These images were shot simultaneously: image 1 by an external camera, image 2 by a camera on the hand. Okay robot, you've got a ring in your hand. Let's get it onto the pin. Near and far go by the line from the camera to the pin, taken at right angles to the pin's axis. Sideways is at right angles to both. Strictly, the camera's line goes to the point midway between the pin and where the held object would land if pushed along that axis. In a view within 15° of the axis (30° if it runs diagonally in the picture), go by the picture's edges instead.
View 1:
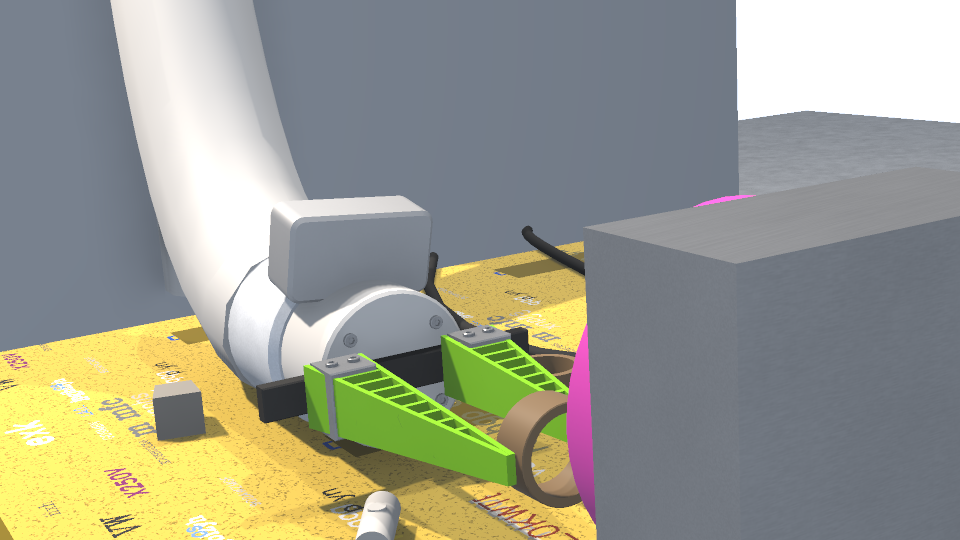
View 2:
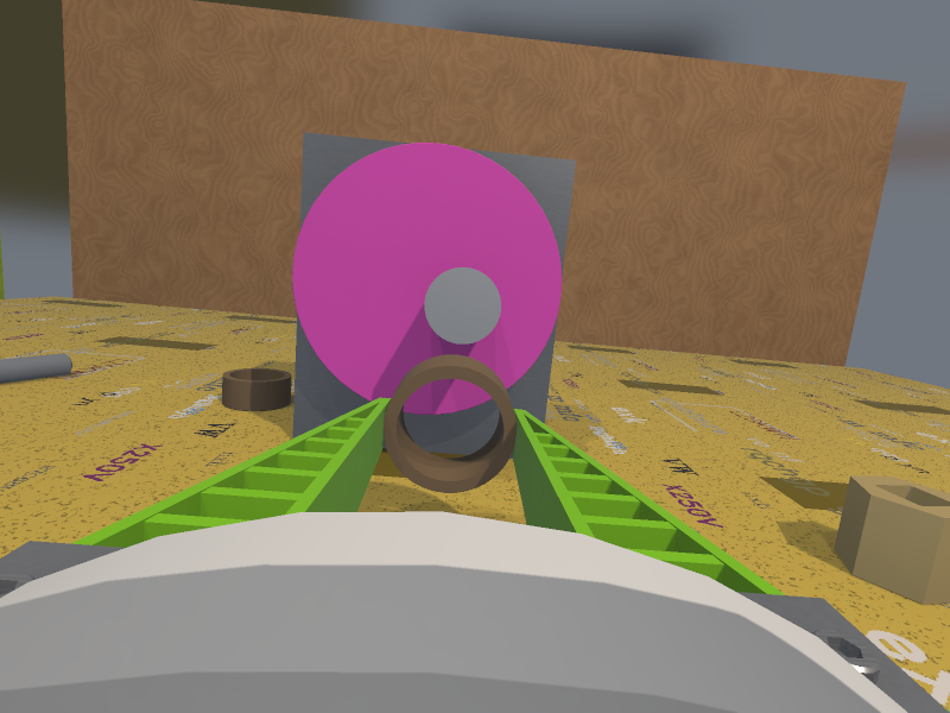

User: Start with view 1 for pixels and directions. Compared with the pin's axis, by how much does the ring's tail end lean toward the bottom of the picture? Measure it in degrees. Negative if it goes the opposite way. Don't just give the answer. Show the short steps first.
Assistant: Leading end at (568, 455)
10 mm back along its center line: (548, 446)
If it were straight, that would be at (549, 445)
The difference has a component of 0.9 px toward the bottom of the picture
At about 3.45 px/mm, that's 0.9 / 3.45 = 0.3 mm
Its tail end leans asin(0.3 / 10) = 2° that way, so its leading end points toward the top of the picture
=> 2
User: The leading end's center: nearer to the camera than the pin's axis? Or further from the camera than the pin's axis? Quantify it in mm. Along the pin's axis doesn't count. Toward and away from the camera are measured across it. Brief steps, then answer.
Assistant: Leading end at (568, 455), pin at (617, 389)
Gap along the axis ≈ 25.7 mm
Pushed straight on, it lands at (622, 482)
Its miss has a component of 43.0 px further from the camera
Scale that way ≈ 2.9 px/mm
Offset = 43.0 / 2.9 = 14.8 mm
=> further, 14.8 mm
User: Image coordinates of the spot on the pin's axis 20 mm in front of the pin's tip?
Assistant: (573, 371)
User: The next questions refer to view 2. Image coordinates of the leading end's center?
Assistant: (451, 412)
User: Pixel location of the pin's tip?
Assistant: (462, 306)
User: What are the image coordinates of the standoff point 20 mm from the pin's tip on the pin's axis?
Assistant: (462, 311)
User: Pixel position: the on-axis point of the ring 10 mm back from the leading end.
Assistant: (450, 425)
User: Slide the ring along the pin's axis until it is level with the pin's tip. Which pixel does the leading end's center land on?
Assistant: (453, 390)
